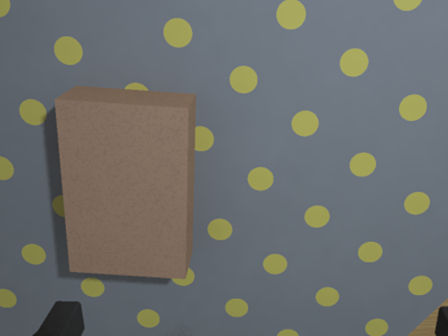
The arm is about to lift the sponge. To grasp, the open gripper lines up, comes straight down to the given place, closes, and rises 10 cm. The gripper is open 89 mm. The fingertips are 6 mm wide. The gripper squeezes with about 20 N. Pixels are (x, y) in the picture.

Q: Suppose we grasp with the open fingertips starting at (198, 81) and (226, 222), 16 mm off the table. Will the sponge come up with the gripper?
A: No
